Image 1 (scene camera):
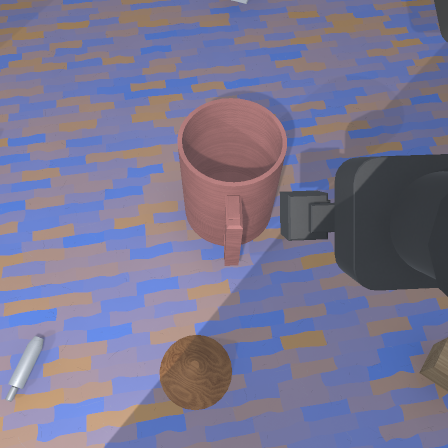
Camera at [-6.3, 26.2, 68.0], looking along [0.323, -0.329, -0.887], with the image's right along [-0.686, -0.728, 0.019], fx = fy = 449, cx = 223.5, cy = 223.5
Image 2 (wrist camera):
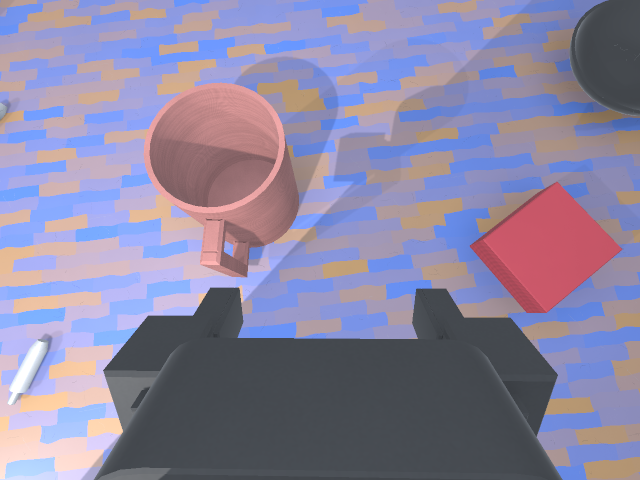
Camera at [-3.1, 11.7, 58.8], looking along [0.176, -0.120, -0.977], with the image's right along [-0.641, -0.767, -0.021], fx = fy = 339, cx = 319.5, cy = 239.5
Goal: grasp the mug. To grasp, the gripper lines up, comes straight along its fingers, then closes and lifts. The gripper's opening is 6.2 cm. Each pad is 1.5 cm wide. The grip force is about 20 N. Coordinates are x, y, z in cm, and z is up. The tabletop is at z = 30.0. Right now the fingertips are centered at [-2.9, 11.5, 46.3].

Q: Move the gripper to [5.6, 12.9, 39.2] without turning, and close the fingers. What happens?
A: It's held firmly, and lifts cleanly.

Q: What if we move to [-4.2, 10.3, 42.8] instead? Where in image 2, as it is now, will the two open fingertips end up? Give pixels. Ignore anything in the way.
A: [296, 311] and [431, 312]

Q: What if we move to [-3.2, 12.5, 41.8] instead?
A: [252, 324] and [379, 325]
